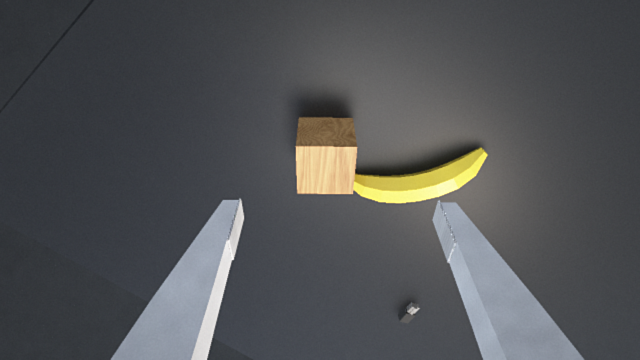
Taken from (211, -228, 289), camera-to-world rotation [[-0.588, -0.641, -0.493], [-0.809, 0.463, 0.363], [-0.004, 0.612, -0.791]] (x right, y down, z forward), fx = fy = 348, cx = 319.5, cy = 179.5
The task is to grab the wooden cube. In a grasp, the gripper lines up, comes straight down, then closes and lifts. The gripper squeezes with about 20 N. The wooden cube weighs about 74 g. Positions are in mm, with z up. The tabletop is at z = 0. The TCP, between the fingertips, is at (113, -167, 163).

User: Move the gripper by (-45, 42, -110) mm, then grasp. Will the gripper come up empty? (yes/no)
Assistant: yes

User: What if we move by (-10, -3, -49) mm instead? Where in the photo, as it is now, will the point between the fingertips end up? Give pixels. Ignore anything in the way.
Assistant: (348, 161)

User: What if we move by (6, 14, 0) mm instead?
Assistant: (308, 214)

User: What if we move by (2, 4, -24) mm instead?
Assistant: (329, 180)
